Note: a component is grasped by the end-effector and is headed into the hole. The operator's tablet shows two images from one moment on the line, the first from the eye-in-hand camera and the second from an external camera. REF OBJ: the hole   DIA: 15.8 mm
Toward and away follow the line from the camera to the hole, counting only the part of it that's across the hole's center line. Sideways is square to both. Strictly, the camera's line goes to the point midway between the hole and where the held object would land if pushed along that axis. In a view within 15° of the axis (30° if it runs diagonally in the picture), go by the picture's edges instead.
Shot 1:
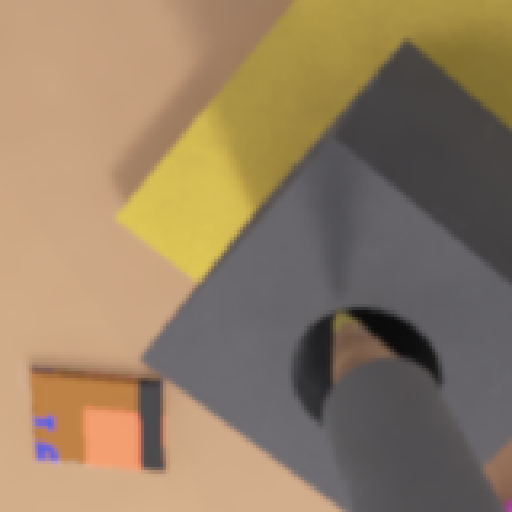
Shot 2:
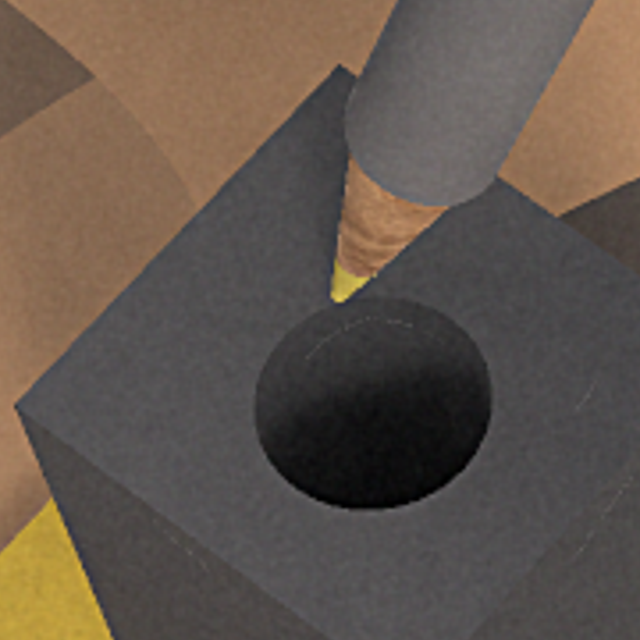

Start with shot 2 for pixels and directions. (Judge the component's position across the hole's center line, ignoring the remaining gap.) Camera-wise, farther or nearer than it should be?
Farther
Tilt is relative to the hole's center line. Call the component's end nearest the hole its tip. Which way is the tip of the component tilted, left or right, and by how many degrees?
Left, 21 degrees
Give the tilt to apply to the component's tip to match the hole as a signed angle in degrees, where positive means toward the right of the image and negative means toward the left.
+21°
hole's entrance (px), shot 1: (366, 376)
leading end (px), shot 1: (340, 316)
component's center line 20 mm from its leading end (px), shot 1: (379, 404)
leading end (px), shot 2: (338, 295)
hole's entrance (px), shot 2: (373, 402)
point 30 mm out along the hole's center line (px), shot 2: (313, 183)
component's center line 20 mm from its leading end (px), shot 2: (417, 146)
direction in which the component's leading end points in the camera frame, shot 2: [-0.38, 0.40, 0.83]
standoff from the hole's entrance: 1.4 mm
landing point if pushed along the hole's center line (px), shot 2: (341, 304)
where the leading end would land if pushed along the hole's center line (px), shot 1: (343, 310)
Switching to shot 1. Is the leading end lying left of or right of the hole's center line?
left
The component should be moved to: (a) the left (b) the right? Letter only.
b
